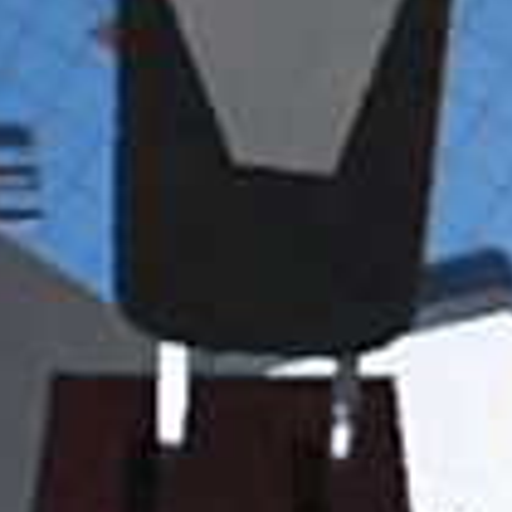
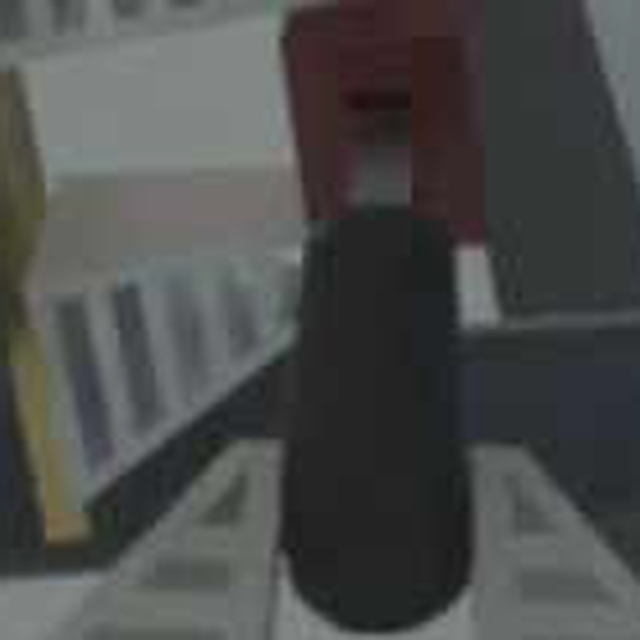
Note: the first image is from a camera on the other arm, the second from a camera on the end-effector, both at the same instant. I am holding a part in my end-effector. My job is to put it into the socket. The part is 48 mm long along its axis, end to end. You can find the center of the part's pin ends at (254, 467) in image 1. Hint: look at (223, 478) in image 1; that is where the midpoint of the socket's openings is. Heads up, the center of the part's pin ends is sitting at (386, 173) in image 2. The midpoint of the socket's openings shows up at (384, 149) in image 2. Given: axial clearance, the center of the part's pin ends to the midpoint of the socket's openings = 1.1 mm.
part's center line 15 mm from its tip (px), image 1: (264, 314)
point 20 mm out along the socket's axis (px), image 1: (225, 276)
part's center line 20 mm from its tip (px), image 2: (382, 303)
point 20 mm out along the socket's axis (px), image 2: (375, 270)
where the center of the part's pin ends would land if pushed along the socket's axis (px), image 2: (387, 167)
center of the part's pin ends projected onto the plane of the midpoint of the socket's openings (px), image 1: (254, 478)
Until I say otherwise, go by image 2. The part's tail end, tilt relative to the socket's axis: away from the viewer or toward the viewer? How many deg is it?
1 degree away
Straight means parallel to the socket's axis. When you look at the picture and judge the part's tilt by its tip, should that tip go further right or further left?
The tip should go further right.
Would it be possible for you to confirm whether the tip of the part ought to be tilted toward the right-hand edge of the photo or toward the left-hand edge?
It ought to be tilted toward the right-hand edge.
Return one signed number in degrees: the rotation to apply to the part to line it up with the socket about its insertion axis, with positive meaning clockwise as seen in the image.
-3
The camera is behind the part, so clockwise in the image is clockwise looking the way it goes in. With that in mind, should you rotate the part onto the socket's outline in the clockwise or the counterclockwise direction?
Rotate it in the counterclockwise direction.
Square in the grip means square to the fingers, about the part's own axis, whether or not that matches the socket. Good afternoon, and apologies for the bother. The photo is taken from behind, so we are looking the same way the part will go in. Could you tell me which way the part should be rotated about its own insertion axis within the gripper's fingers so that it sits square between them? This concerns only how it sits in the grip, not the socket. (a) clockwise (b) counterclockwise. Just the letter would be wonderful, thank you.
a
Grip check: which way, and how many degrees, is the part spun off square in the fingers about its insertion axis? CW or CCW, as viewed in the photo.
CCW 5°
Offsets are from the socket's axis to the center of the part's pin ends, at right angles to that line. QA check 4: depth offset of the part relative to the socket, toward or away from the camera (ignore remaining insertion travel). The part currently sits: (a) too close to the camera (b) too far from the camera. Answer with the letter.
b
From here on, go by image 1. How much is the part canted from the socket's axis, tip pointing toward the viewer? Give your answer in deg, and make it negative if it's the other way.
1
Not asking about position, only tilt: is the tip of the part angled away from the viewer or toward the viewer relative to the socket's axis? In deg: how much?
1 degree toward
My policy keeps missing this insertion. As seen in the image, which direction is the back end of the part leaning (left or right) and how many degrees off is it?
Right, 2 degrees
